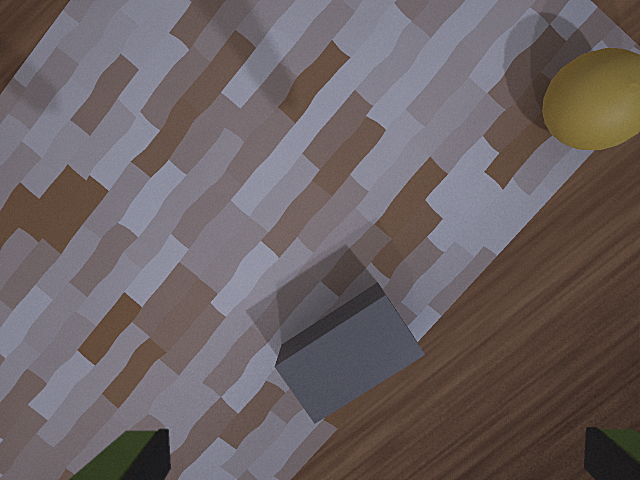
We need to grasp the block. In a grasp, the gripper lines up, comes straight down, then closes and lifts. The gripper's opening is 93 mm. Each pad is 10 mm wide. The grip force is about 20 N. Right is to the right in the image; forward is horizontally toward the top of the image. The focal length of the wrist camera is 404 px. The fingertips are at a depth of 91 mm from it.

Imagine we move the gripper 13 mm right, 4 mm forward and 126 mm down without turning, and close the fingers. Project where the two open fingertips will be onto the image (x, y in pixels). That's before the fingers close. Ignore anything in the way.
[285, 297] and [460, 295]

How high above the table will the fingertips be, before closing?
8 mm

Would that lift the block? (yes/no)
no
